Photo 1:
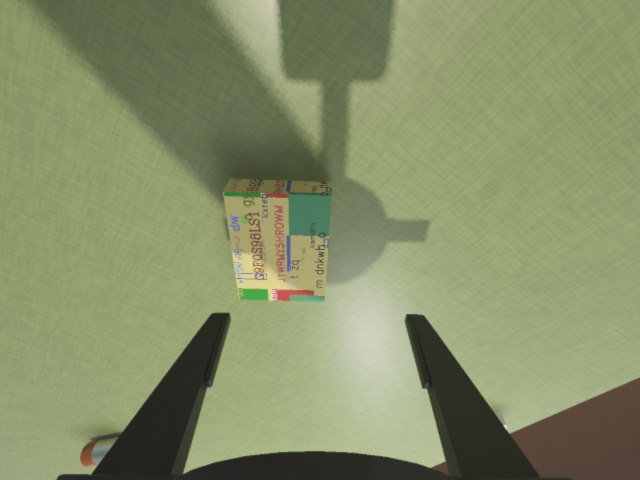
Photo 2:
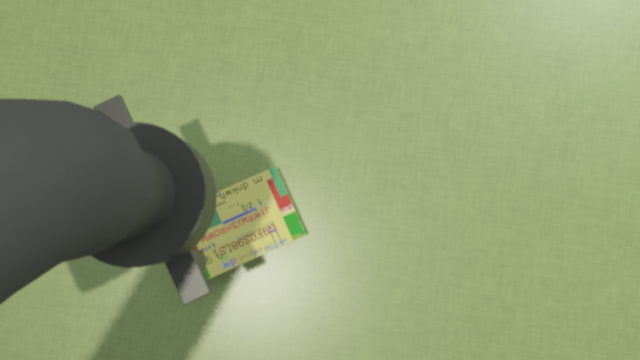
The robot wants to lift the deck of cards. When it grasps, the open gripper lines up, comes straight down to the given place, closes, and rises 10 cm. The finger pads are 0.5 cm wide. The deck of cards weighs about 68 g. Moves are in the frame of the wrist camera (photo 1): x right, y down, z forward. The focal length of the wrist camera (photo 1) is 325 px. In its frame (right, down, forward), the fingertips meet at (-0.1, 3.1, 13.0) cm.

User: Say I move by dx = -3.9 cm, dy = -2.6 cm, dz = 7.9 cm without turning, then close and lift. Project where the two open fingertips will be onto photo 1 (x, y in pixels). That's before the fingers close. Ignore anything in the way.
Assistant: (204, 247) and (312, 248)

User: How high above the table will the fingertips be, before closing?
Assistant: 1.1 cm

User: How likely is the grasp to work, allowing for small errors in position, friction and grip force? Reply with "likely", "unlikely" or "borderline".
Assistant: unlikely

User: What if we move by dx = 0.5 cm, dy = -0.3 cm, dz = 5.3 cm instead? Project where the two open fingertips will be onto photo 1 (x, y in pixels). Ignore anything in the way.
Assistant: (264, 287) and (388, 288)

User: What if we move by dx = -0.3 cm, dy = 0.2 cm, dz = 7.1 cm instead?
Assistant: (257, 292) and (369, 293)

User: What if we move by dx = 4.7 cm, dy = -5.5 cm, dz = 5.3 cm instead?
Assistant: (339, 197) and (463, 198)

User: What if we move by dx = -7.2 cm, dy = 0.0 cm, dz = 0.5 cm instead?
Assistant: (62, 312) and (230, 314)
